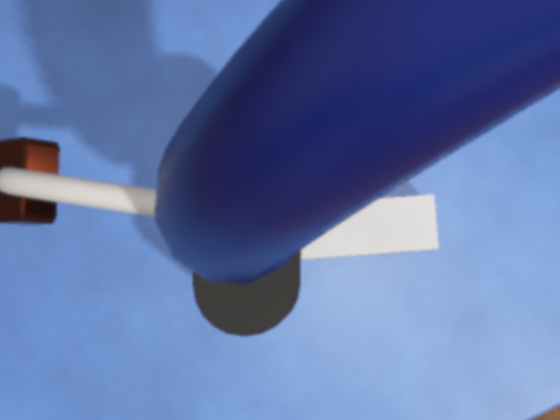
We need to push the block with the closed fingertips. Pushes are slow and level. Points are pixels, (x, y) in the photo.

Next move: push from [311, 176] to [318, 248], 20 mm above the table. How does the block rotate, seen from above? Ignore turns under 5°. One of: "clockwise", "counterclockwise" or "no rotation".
counterclockwise

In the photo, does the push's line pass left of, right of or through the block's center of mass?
Left of it

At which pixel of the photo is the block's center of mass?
[364, 228]
